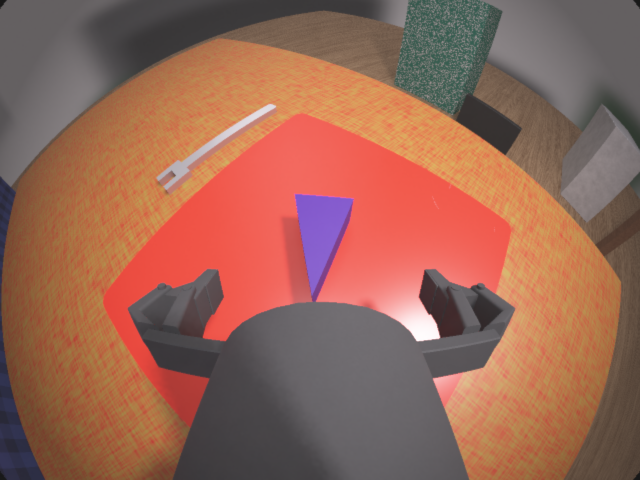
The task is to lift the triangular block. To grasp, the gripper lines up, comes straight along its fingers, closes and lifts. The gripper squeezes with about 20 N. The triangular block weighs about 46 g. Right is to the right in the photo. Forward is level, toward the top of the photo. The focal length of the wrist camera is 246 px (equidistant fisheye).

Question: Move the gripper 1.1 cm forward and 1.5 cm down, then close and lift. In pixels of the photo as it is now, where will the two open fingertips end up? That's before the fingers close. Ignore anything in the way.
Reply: (232, 274) and (409, 274)

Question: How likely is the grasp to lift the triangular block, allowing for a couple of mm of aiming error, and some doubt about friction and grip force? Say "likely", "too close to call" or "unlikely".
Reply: too close to call
